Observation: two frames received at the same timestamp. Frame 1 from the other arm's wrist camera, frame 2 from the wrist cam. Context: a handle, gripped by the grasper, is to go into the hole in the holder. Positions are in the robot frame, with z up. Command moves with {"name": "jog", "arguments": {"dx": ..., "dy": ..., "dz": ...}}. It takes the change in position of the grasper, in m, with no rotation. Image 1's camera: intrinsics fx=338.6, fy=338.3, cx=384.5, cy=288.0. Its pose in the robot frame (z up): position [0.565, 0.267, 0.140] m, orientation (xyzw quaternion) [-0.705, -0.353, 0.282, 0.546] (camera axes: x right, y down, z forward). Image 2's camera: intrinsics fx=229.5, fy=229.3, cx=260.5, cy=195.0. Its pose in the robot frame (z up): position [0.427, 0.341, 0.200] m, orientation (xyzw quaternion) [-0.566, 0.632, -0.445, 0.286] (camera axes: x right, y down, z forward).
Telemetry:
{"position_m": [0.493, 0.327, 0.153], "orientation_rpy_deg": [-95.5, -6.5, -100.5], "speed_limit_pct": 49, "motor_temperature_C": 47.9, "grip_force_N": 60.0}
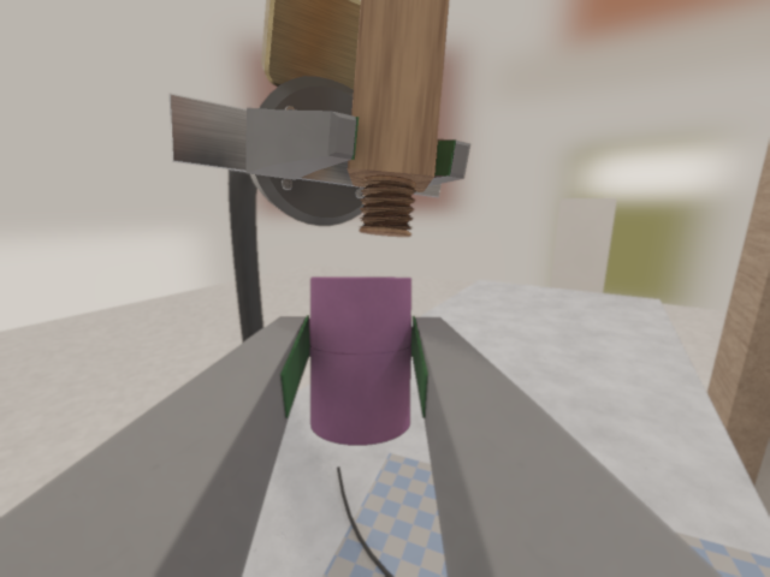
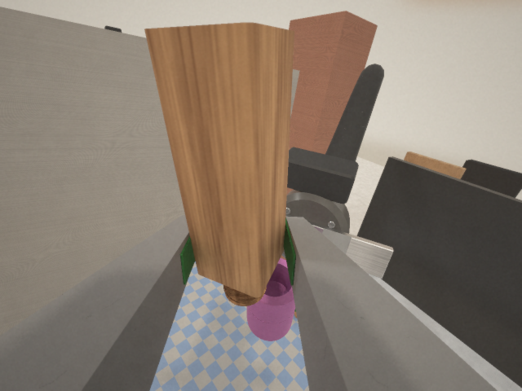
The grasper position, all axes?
[0.493, 0.327, 0.153]
